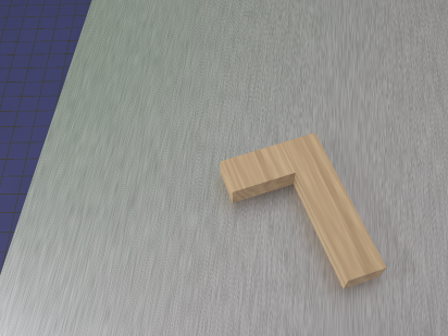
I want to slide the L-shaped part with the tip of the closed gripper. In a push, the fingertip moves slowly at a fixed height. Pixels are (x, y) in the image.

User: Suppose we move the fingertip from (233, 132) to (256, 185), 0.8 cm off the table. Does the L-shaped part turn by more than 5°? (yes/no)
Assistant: yes
